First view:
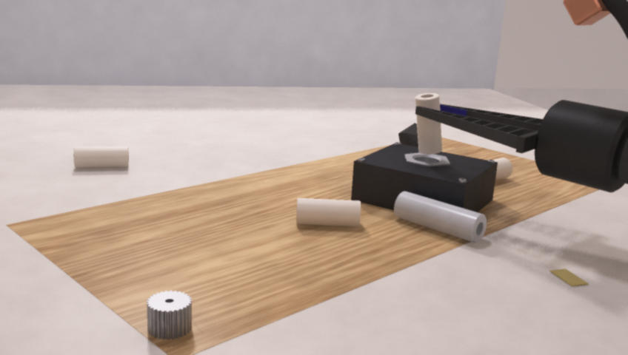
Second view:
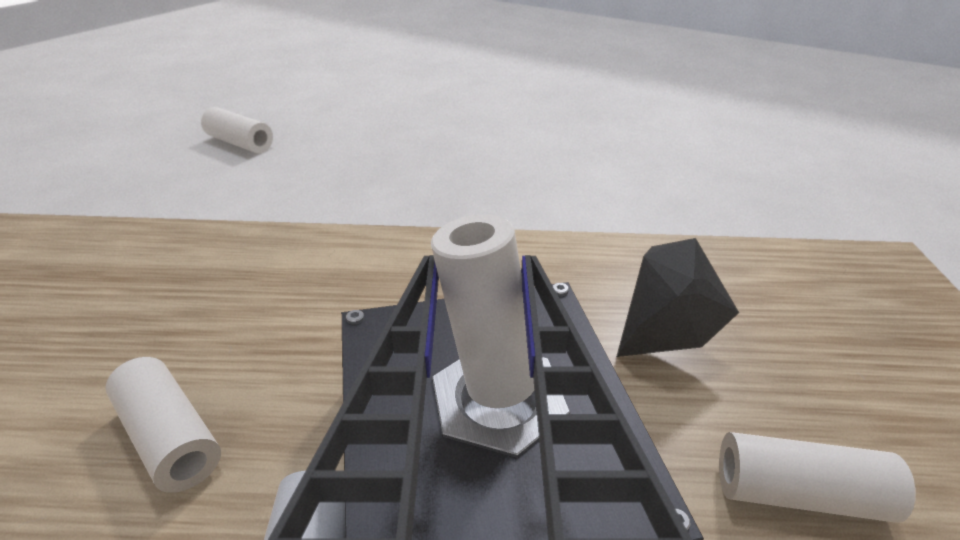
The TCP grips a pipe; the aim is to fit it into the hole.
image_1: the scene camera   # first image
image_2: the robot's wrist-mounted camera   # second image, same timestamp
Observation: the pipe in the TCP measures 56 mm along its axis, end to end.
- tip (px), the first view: [430, 150]
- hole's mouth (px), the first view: [427, 158]
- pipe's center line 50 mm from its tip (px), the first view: [427, 101]
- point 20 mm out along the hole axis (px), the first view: [429, 139]
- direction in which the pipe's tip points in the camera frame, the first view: [0.12, 0.93, 0.36]
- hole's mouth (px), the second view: [499, 393]
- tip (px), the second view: [501, 381]
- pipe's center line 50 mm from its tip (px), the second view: [475, 251]
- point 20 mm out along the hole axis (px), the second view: [500, 351]
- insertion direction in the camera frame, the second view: [0.00, 0.79, 0.61]
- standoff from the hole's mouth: 8.8 mm
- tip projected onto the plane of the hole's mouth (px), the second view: [501, 399]
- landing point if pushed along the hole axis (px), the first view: [429, 158]
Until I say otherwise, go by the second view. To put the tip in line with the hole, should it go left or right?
left
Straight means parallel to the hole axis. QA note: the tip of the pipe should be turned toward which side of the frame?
Left
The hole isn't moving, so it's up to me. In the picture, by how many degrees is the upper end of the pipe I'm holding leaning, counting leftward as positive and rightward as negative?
10°
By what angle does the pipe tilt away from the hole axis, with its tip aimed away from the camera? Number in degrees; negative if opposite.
-4
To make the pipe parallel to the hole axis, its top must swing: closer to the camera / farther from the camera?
closer
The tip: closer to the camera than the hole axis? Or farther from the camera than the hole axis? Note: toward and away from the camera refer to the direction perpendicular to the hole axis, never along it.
closer
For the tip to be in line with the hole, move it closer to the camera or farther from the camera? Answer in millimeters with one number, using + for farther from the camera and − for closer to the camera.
2.6
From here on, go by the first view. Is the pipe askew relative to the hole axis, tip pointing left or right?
right
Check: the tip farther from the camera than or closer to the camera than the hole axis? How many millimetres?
closer, 0.8 mm
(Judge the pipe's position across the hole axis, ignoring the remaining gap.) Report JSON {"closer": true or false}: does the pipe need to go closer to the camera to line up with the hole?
{"closer": false}
